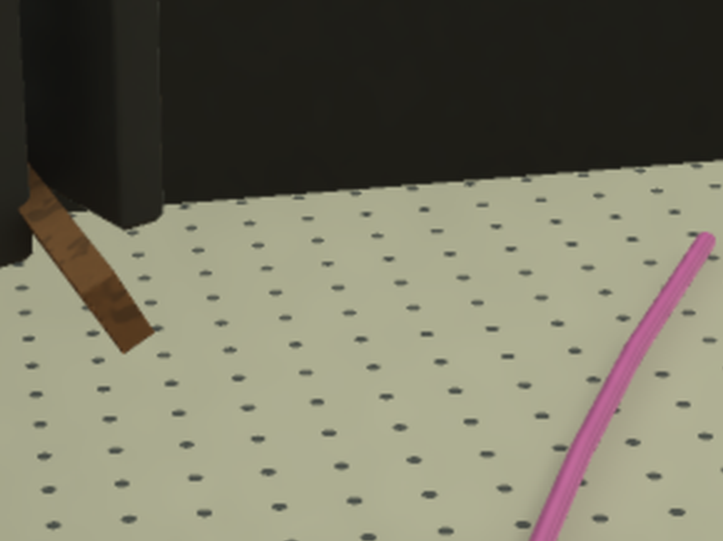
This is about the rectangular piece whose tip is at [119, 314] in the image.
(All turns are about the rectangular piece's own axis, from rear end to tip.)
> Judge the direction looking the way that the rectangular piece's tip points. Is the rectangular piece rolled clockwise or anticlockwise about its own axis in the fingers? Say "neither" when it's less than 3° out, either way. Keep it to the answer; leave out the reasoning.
clockwise

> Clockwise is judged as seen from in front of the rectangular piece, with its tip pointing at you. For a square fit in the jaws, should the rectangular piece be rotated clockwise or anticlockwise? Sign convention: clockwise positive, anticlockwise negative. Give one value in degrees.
28

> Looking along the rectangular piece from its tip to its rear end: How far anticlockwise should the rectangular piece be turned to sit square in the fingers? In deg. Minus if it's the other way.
-28
